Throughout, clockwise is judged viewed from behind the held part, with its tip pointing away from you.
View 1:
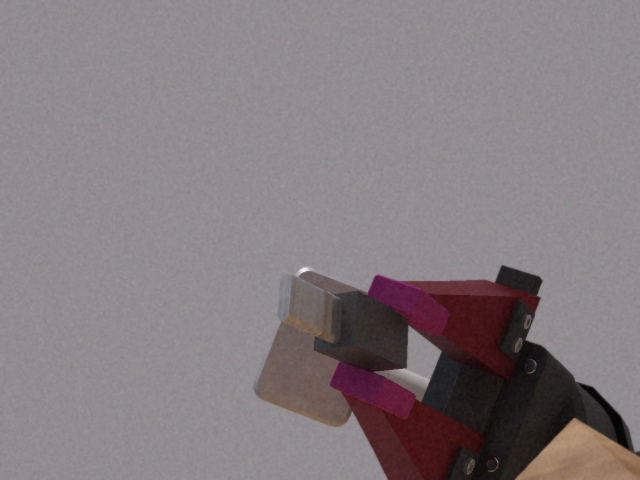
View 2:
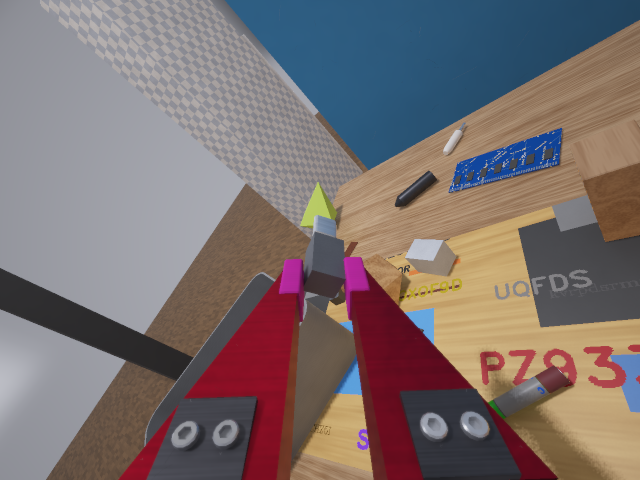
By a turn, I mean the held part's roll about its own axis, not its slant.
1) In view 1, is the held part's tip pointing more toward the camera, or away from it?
Toward
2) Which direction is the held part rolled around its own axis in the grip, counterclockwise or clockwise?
Clockwise
